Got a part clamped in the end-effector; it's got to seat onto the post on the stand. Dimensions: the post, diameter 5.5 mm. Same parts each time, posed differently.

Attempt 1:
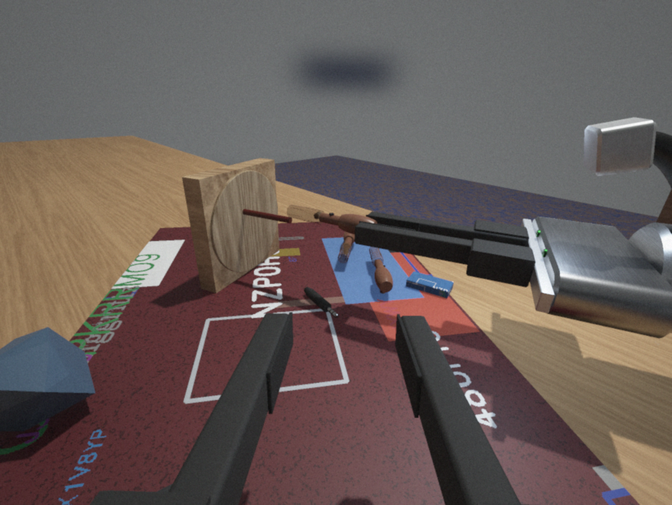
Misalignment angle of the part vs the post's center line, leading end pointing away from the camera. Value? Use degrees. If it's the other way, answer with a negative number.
3.3
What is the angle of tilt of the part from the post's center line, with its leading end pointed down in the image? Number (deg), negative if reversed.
-1.6
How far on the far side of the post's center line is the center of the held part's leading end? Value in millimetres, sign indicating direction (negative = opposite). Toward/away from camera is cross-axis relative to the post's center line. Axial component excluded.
-4
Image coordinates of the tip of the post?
(290, 220)
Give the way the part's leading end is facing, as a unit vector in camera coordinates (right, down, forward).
[-0.88, -0.22, 0.41]
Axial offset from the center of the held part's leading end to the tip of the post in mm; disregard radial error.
0 mm

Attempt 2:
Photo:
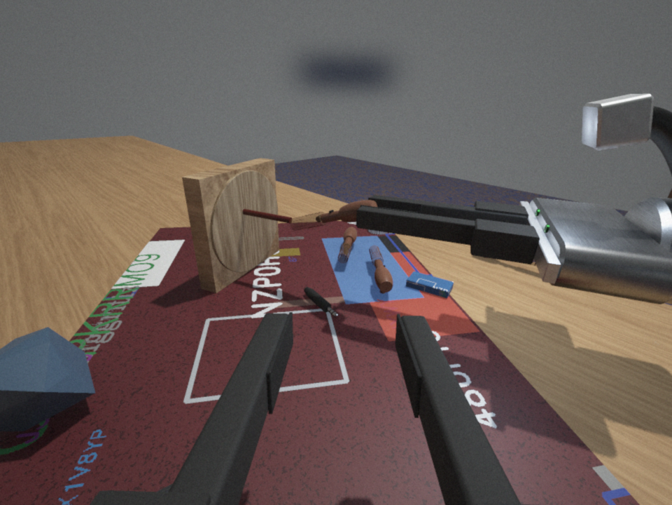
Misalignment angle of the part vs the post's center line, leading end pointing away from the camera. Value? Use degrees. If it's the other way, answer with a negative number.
10.0
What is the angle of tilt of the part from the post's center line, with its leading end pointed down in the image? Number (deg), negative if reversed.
17.6
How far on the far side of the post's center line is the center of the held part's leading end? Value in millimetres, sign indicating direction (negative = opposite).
1
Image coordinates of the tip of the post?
(290, 220)
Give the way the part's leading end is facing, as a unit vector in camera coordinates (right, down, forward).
[-0.85, 0.11, 0.51]
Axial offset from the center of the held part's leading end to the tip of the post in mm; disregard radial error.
3 mm

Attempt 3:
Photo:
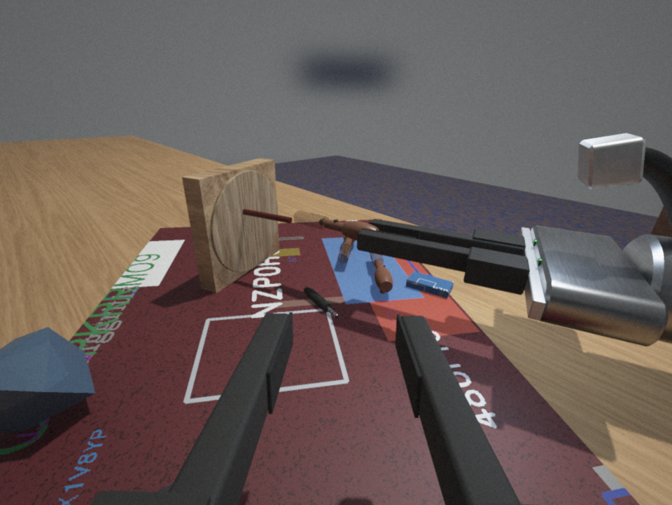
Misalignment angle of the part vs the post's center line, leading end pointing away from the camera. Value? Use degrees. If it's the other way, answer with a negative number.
5.9
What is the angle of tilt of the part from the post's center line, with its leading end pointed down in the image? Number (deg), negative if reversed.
-2.5
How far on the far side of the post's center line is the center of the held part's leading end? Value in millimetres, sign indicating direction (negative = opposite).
9
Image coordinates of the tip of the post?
(290, 220)
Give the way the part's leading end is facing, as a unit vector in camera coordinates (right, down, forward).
[-0.86, -0.24, 0.45]
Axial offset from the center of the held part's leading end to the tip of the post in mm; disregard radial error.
1 mm

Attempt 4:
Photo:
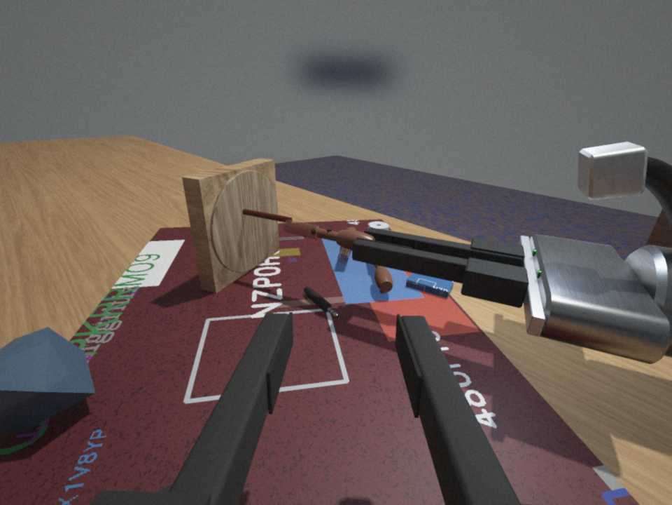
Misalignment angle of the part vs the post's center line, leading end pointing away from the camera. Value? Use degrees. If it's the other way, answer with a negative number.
-0.4
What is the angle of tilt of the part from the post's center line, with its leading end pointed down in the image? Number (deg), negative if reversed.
-1.0
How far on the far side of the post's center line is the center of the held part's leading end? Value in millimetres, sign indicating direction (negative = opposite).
-5
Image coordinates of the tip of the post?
(290, 220)
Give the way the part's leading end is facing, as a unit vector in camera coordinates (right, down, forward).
[-0.91, -0.21, 0.36]
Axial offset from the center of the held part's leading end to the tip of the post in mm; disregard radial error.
0 mm

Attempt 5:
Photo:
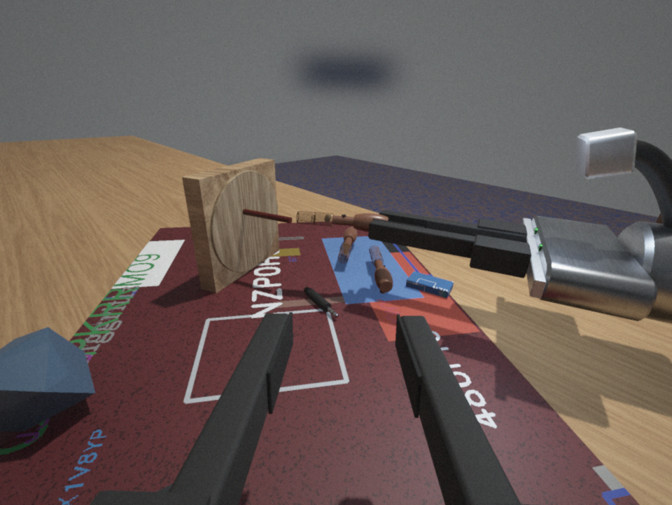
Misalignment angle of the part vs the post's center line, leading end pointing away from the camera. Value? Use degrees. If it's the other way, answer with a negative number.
-16.5
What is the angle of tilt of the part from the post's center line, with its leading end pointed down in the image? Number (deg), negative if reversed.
6.0
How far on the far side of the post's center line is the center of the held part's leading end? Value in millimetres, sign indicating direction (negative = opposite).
2
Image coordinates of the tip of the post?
(290, 220)
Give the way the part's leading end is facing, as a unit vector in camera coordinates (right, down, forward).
[-0.99, -0.08, 0.09]
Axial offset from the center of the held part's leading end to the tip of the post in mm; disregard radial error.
5 mm

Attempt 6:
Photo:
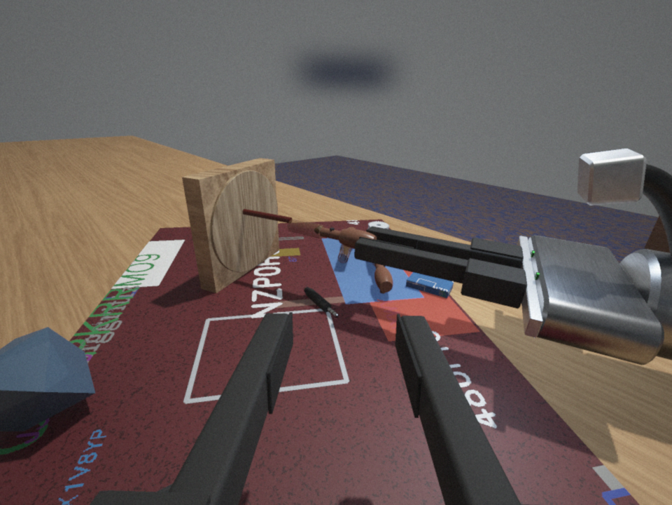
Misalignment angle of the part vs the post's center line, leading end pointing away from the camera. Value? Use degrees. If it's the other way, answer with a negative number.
1.9
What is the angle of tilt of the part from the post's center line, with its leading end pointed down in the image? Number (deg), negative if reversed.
-1.0
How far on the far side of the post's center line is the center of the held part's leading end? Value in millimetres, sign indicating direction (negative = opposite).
2
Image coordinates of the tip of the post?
(290, 220)
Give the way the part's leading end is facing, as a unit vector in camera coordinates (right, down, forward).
[-0.89, -0.21, 0.39]
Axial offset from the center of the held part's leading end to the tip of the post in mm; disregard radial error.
0 mm

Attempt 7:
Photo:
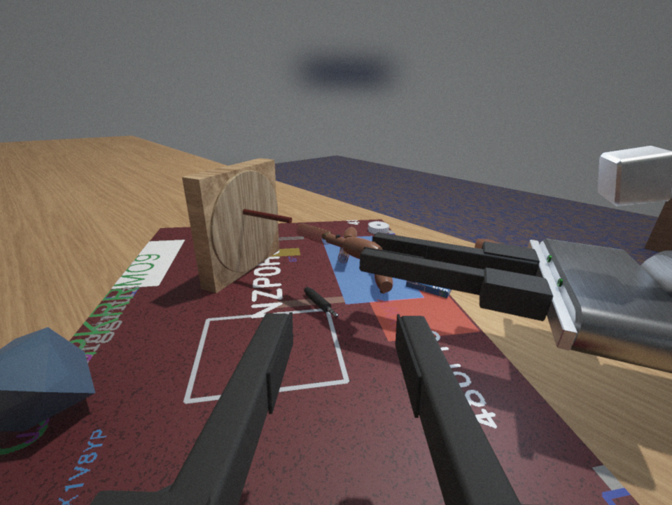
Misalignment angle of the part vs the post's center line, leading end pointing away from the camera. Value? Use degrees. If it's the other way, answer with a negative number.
12.9
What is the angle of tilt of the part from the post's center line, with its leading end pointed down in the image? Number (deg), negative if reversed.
-5.0
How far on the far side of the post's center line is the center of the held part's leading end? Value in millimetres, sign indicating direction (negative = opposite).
-2
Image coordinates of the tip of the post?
(290, 220)
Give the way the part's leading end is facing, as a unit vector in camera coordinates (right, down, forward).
[-0.79, -0.27, 0.55]
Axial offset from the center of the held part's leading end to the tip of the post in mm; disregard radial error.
12 mm
